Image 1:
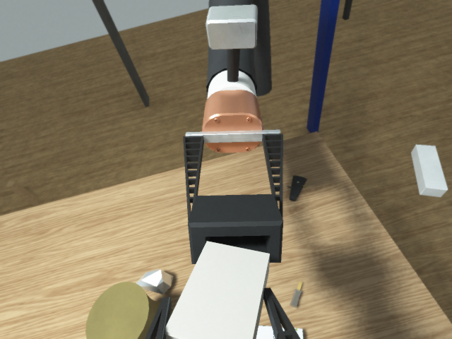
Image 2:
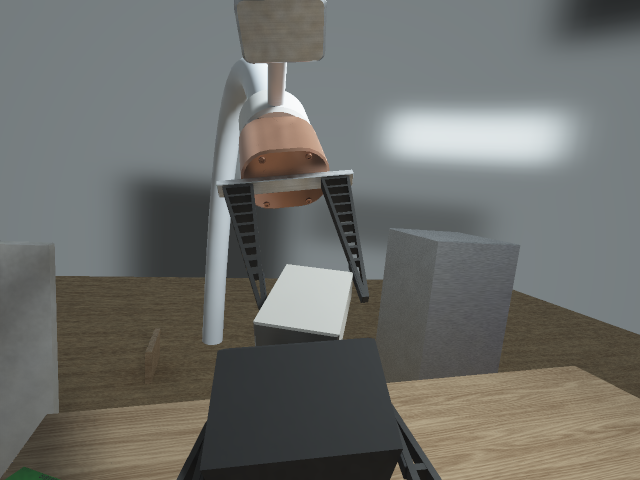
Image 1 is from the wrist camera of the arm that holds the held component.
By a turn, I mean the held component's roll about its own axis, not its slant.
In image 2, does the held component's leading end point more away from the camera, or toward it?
toward
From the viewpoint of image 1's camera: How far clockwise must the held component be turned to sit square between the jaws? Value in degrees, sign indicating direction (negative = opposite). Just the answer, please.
+4
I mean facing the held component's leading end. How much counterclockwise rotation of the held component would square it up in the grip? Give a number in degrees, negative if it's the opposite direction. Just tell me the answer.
+4
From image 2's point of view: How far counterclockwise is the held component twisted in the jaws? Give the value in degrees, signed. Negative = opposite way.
-4
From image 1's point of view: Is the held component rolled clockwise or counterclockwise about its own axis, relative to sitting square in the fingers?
counterclockwise
